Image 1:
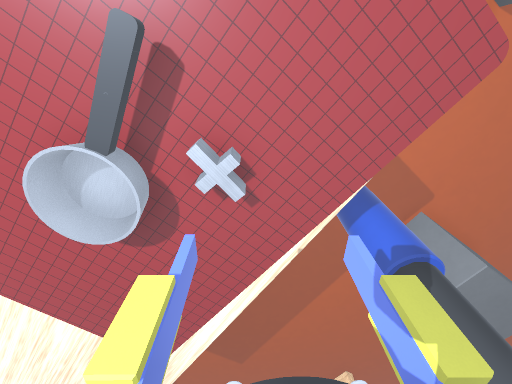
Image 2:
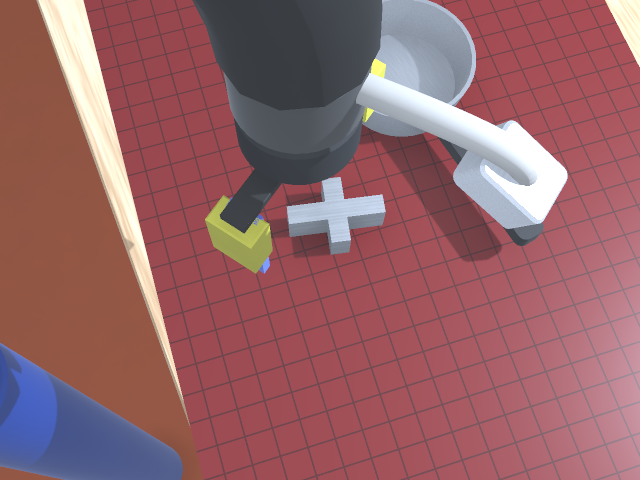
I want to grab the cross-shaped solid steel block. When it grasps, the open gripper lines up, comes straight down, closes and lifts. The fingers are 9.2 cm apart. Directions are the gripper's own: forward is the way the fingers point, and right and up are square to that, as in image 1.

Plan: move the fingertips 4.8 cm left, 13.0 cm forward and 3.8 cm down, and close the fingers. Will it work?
No

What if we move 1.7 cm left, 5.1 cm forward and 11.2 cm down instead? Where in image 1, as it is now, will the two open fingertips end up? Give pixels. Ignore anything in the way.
(200, 302) and (291, 302)

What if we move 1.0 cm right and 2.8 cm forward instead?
(218, 221) and (345, 222)
